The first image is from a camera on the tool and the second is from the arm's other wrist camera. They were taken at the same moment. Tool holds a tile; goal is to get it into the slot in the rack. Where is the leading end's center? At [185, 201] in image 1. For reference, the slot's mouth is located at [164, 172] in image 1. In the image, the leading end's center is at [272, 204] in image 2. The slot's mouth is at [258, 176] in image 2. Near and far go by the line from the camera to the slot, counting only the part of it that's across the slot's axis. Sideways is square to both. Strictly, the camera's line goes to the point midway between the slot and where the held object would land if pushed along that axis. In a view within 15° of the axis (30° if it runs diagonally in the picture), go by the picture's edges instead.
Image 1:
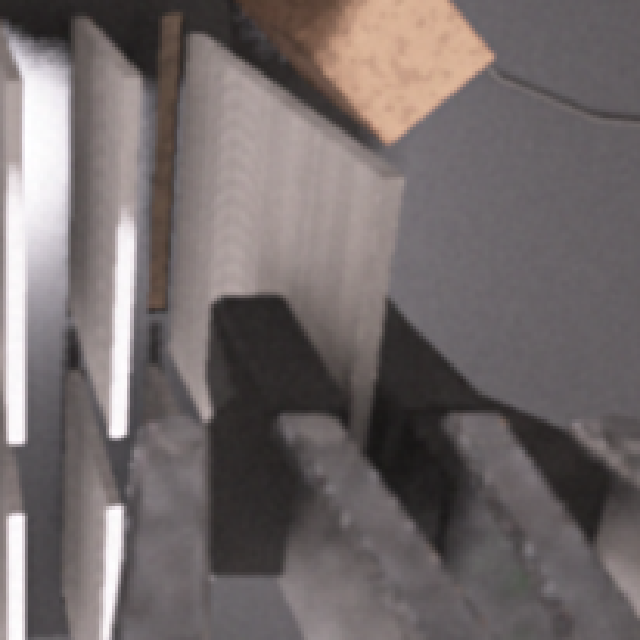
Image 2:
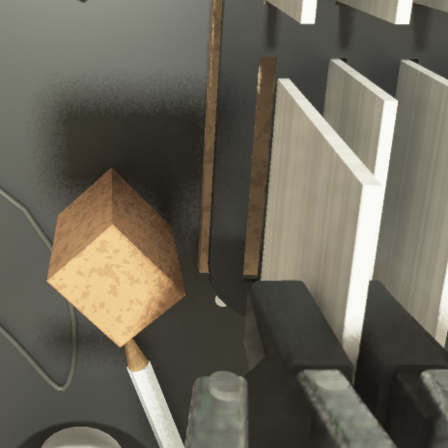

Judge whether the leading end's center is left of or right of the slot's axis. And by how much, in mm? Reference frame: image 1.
1.0 mm left
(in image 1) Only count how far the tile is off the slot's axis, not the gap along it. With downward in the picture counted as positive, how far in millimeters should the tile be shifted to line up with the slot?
+1.0 mm
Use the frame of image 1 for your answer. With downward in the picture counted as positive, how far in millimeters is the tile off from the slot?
-1.0 mm
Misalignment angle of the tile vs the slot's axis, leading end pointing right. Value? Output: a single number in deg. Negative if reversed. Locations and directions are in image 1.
0
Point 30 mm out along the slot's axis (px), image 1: [208, 231]
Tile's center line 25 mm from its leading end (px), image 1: [227, 259]
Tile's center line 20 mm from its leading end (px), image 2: [286, 238]
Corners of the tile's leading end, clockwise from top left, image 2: [277, 79], [288, 79], [267, 315], [257, 314]
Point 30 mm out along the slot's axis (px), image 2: [276, 219]
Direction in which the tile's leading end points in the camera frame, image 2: [0.09, -0.31, 0.95]
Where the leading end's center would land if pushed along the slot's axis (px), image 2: [261, 179]
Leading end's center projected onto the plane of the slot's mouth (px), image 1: [160, 167]
